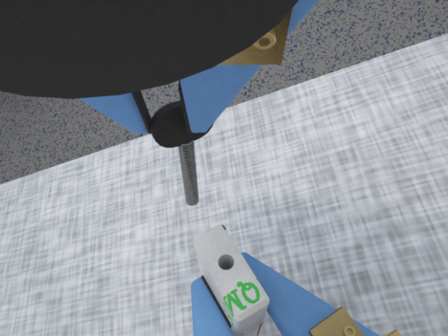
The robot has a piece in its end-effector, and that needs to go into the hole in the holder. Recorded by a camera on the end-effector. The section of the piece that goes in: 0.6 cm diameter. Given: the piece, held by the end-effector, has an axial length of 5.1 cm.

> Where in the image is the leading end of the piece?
(192, 201)
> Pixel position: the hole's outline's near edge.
(227, 269)
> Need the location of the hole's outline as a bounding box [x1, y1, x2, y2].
[218, 254, 234, 269]
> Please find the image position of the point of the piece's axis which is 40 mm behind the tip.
(184, 128)
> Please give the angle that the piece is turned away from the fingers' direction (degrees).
20°
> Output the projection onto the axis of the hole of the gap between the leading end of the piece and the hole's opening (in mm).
2.1 mm
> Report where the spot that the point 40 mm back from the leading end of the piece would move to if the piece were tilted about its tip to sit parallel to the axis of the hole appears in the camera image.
(181, 140)
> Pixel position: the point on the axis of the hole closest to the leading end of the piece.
(226, 259)
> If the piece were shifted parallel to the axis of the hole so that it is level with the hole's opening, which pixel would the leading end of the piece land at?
(192, 203)
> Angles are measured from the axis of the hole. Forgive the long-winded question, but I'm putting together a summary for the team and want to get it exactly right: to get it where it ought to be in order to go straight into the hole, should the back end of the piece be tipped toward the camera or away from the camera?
Toward
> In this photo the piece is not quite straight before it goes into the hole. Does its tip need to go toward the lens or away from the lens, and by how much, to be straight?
Away from the lens, 8°
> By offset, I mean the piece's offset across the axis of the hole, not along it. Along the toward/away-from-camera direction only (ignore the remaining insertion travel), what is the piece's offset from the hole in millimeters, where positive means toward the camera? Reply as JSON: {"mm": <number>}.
{"mm": -28.1}
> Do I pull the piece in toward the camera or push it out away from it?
Pull it in toward the camera, 28.1 mm.
